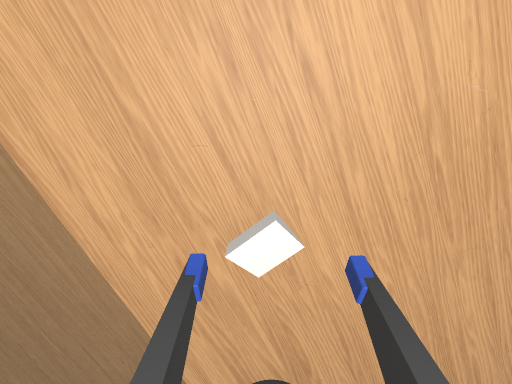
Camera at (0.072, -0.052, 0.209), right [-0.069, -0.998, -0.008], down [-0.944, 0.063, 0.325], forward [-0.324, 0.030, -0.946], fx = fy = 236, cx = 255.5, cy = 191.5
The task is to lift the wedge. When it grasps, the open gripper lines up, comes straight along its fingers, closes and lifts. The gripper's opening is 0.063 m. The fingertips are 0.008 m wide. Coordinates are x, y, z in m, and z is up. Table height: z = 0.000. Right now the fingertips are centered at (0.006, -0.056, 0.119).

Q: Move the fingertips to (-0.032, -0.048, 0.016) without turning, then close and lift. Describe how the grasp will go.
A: It slips out of the fingers as they lift.

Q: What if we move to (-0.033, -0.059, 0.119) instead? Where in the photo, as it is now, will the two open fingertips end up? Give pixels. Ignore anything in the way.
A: (223, 326) and (348, 328)

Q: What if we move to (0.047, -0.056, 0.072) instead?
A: (214, 155) and (322, 156)

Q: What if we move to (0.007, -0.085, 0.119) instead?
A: (272, 257) and (412, 259)

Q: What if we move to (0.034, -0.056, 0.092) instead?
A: (210, 185) and (331, 186)

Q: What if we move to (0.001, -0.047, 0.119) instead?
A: (188, 271) and (325, 273)

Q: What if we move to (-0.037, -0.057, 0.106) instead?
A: (225, 314) and (337, 315)
